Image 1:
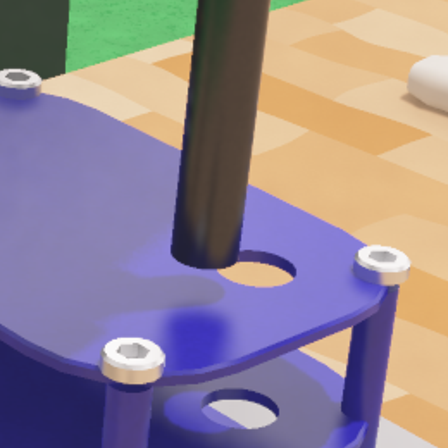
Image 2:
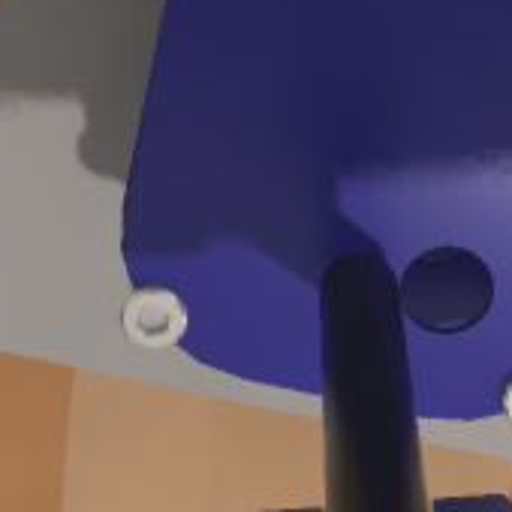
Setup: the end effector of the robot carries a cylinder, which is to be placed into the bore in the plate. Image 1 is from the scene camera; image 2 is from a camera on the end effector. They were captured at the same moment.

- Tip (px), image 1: [204, 254]
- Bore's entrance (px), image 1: [256, 268]
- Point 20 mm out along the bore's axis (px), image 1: [274, 112]
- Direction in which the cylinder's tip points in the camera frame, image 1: [-0.12, 0.90, 0.42]
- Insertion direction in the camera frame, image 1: [-0.11, 0.90, 0.42]
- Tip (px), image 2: [358, 289]
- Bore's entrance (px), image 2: [446, 290]
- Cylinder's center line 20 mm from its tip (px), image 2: [365, 376]
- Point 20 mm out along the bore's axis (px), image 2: [463, 372]
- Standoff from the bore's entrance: 4.5 mm
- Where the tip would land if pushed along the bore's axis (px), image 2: [357, 272]
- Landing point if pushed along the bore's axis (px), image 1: [200, 289]
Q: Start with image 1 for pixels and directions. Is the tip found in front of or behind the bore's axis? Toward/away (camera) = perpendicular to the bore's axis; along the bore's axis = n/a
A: In front
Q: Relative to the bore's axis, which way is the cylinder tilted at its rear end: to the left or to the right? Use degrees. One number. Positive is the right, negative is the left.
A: 1
